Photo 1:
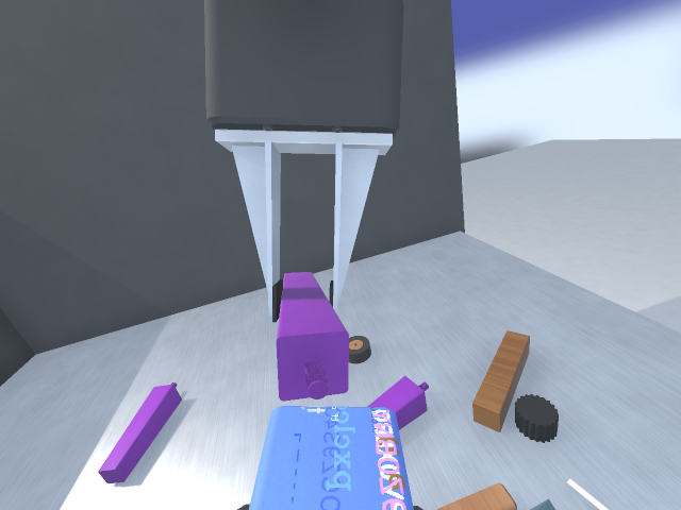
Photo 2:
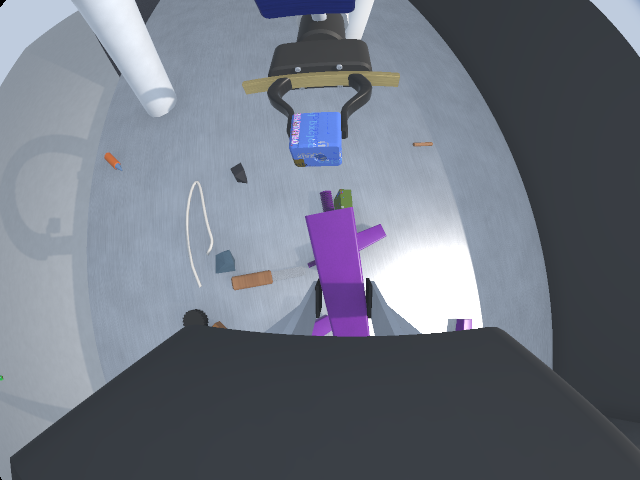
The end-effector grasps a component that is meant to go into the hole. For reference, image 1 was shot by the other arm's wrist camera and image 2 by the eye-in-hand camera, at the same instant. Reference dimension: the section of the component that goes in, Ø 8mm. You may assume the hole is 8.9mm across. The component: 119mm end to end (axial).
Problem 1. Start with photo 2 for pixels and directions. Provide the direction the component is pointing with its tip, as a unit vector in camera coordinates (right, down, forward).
[-0.18, -0.98, 0.05]

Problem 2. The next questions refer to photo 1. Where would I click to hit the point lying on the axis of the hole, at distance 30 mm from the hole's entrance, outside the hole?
(328, 361)

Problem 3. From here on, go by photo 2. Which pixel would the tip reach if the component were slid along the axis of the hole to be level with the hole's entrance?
(325, 163)

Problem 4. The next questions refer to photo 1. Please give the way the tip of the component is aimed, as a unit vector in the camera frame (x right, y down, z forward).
[0.19, 0.23, -0.96]

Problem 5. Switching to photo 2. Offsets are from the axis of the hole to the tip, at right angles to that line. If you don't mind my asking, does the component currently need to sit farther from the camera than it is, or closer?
closer

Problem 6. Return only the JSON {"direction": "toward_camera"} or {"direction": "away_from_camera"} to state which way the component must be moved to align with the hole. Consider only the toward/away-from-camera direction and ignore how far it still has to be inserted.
{"direction": "toward_camera"}

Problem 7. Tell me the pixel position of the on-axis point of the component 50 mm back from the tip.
(339, 267)

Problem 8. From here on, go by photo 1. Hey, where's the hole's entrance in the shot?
(324, 437)

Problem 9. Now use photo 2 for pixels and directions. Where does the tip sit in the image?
(325, 192)

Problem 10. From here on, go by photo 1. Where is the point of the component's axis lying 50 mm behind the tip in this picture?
(306, 328)

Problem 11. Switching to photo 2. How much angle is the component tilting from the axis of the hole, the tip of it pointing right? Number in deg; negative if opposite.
-11.6

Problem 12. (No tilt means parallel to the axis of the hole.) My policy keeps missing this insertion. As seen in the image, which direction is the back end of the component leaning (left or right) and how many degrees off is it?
Right, 11.6 degrees

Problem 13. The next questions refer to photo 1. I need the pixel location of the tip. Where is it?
(318, 390)

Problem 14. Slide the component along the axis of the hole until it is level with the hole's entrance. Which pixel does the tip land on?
(313, 452)

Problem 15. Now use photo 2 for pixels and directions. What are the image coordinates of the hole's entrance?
(320, 158)

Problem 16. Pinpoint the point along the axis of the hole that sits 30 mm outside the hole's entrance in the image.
(319, 198)

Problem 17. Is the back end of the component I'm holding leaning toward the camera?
No.

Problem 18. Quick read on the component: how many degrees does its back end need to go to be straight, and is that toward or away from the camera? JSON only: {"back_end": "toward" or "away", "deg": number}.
{"back_end": "toward", "deg": 10.5}

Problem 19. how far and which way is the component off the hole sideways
3.8 mm right

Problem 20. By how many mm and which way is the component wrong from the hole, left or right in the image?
3.8 mm right

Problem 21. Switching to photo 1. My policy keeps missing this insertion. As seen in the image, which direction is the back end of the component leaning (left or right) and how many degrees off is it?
Left, 10.0 degrees
